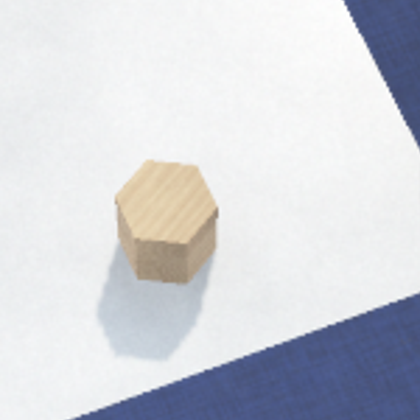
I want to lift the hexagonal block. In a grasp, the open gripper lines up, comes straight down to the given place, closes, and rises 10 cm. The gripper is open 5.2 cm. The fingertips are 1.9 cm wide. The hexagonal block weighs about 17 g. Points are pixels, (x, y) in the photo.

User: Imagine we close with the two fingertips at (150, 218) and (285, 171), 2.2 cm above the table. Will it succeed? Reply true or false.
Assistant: false
